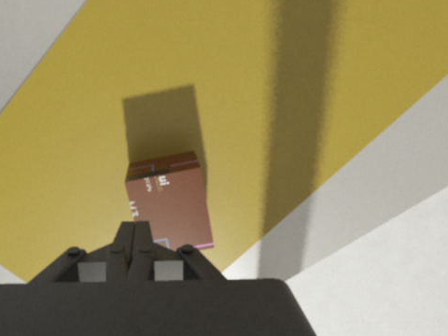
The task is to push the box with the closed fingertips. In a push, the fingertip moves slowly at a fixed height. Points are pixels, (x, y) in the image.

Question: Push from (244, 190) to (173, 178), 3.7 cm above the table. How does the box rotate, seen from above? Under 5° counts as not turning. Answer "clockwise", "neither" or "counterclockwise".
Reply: counterclockwise
